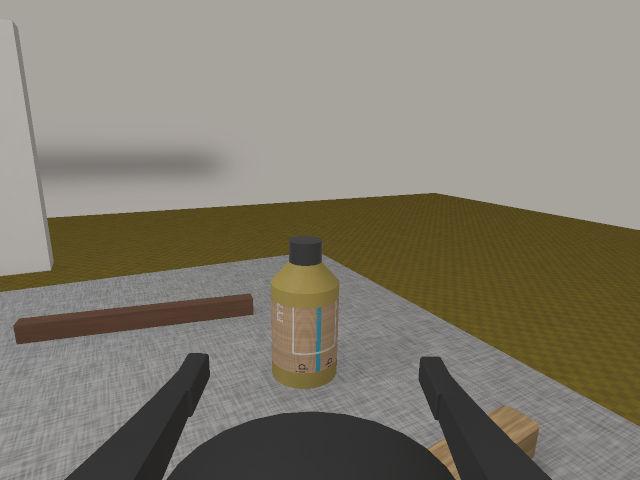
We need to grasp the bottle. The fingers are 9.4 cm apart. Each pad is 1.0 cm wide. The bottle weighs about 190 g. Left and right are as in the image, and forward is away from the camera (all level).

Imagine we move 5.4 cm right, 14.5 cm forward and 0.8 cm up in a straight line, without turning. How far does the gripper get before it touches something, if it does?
All the way
